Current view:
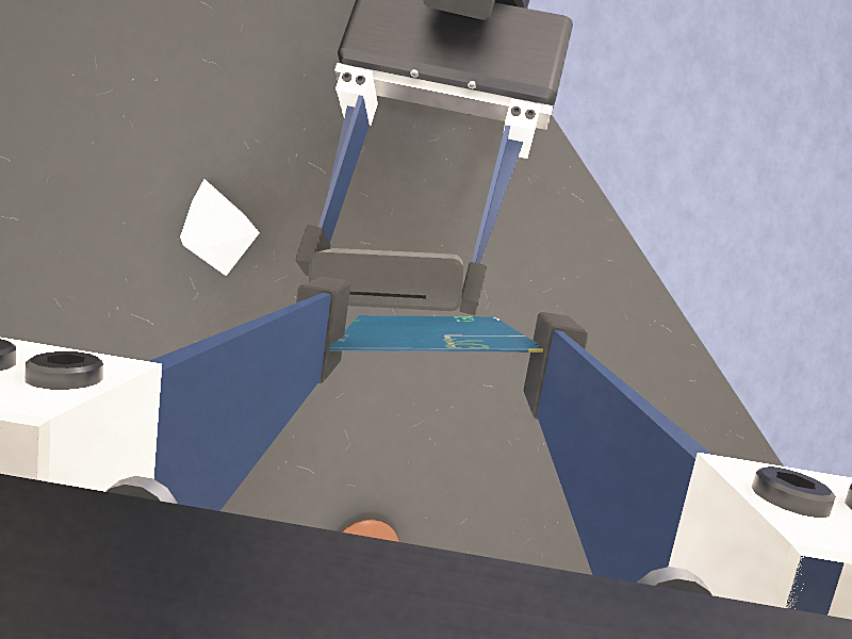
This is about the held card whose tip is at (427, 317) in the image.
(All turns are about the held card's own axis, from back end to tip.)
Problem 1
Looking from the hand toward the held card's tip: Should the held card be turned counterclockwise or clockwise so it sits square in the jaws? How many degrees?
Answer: clockwise, 8°
